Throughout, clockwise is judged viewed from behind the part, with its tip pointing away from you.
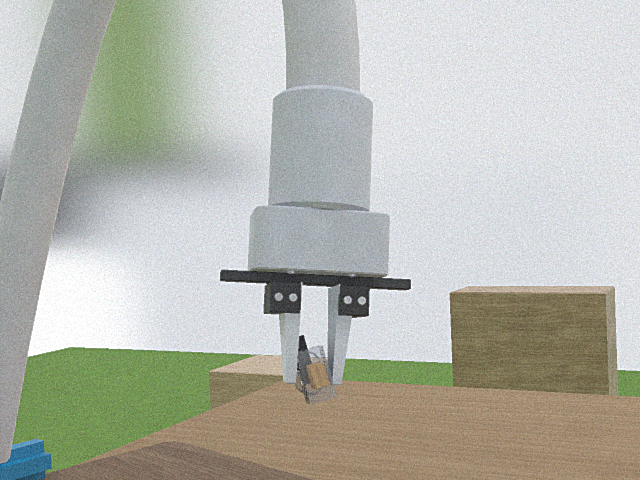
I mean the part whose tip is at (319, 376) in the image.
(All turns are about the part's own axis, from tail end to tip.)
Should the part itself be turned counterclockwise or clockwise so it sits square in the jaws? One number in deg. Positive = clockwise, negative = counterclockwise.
-18
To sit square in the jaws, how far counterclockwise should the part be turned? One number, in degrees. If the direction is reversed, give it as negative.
18
